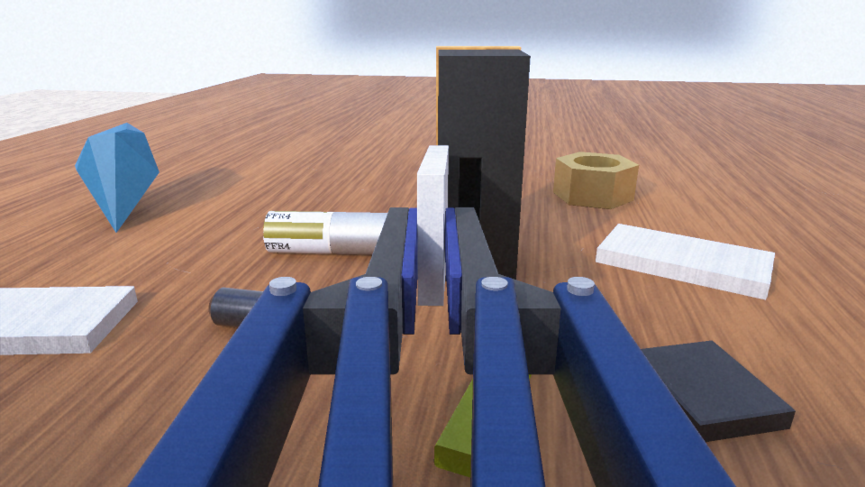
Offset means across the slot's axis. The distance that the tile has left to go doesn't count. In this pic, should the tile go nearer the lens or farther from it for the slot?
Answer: Farther

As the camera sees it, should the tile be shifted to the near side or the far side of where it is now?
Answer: the far side

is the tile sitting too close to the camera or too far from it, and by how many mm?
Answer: too close to the camera, 8.2 mm

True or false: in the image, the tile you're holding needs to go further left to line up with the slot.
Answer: False

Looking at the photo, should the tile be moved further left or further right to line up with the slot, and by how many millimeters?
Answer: Further right, 10.7 mm

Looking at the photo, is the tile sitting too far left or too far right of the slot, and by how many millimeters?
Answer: Too far left, 10.7 mm

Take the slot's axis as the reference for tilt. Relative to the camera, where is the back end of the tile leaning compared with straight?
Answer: Toward the camera
